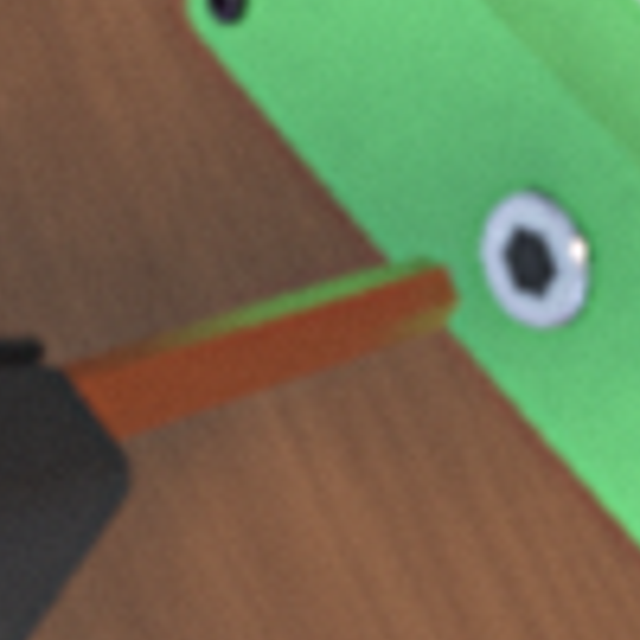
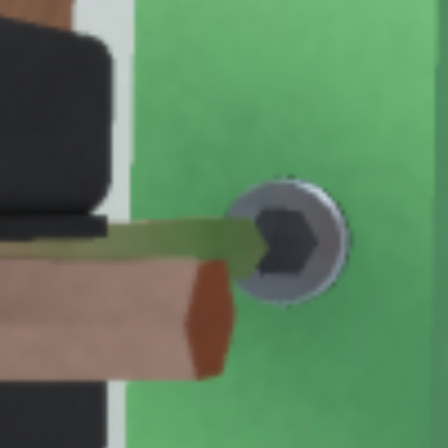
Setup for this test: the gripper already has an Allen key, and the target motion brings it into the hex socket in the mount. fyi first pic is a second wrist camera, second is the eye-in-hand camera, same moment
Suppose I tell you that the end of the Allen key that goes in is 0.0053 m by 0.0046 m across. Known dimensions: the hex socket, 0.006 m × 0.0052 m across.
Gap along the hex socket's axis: 9.5 mm
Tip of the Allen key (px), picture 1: (436, 290)
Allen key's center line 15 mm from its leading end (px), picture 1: (270, 343)
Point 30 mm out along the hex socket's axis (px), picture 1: (202, 367)
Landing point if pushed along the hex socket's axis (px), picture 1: (530, 260)
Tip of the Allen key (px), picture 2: (233, 247)
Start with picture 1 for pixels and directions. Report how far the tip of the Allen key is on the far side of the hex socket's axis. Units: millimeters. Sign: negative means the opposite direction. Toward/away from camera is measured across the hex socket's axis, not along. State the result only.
-0.1
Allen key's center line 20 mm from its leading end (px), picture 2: (116, 259)
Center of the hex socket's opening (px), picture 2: (280, 242)
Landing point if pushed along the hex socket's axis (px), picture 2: (278, 242)
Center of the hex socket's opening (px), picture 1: (529, 262)
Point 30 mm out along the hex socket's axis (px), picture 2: (116, 259)
